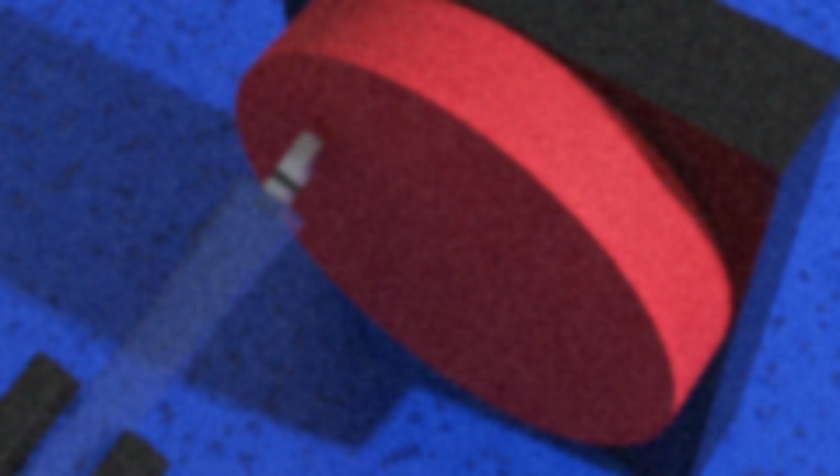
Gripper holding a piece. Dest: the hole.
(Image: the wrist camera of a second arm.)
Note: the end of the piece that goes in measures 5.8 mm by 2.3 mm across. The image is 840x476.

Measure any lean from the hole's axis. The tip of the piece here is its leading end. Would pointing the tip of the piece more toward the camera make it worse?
Yes
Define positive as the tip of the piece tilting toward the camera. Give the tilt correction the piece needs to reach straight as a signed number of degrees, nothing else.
-16
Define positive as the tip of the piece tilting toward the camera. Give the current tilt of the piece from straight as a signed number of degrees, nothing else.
16
